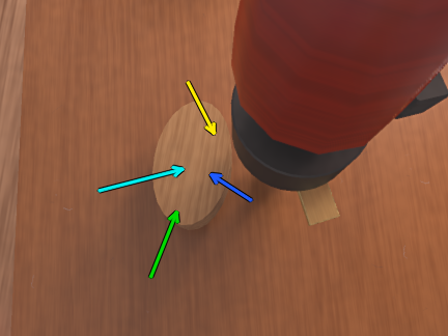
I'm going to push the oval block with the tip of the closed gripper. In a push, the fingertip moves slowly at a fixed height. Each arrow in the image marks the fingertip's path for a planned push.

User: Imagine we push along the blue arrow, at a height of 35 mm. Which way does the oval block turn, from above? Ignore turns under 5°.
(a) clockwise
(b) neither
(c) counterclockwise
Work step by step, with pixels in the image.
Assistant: The push goes from (250, 200) to (211, 174).
In the image, it goes mostly left.
The center of mass is at (194, 167). Projected to the push's height, it's at (193, 162).
The push's line passes through the center of mass.
Pushing left, through the center of mass, slides it with almost no turn.
Answer: b
